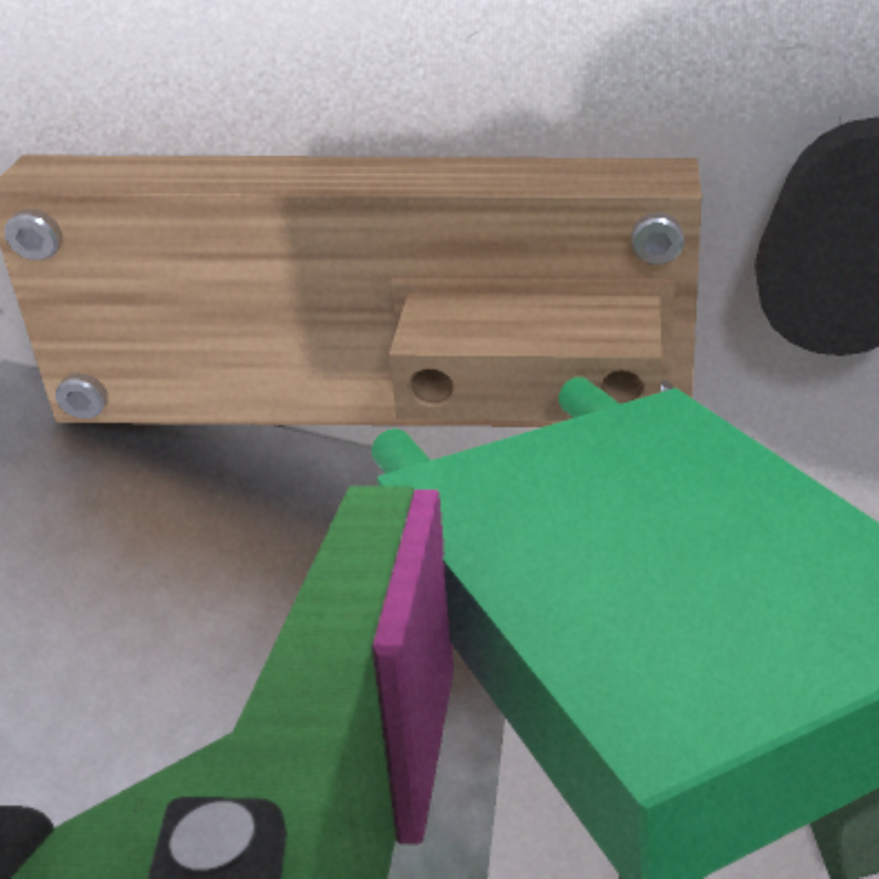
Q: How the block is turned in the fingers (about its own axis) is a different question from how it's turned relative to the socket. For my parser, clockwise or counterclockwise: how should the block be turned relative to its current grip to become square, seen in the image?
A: clockwise
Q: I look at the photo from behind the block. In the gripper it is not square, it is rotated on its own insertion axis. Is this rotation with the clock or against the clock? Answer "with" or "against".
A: against
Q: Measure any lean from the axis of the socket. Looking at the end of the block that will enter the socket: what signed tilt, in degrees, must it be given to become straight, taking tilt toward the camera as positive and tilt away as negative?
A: 16°
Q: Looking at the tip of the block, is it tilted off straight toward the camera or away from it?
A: Away
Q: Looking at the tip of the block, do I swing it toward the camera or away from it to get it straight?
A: Toward
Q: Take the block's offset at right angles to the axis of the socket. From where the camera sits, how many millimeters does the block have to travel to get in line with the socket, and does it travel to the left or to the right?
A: 4.4 mm, to the right
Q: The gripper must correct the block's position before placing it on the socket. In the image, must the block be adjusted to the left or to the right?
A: To the right
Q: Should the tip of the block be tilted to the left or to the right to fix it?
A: The tip should be tilted to the right.
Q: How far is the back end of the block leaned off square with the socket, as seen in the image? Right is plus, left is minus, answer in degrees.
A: 28°
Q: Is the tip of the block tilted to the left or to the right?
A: The tip is tilted to the left.
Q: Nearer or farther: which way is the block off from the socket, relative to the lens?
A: Nearer
